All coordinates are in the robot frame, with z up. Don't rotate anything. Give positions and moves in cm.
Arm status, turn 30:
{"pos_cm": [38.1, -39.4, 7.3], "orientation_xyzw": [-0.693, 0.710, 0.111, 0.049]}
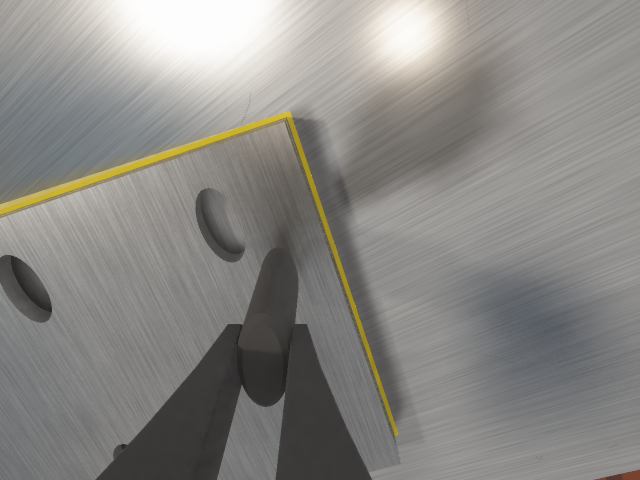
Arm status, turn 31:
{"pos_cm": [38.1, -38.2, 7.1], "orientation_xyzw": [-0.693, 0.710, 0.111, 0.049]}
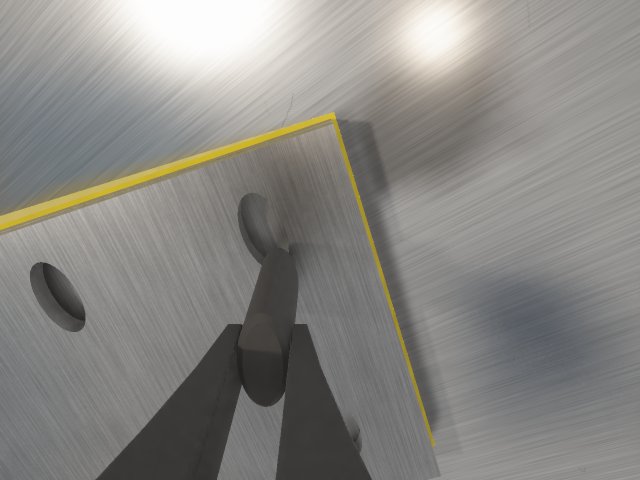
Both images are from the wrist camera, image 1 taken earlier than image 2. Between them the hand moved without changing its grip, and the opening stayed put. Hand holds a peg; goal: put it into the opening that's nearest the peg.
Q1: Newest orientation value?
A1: [-0.693, 0.710, 0.111, 0.049]
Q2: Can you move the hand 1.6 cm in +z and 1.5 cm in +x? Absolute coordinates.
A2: [39.6, -38.2, 8.7]
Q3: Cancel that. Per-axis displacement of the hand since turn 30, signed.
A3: [0.0, 1.2, -0.2]
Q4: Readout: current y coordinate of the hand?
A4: -38.2
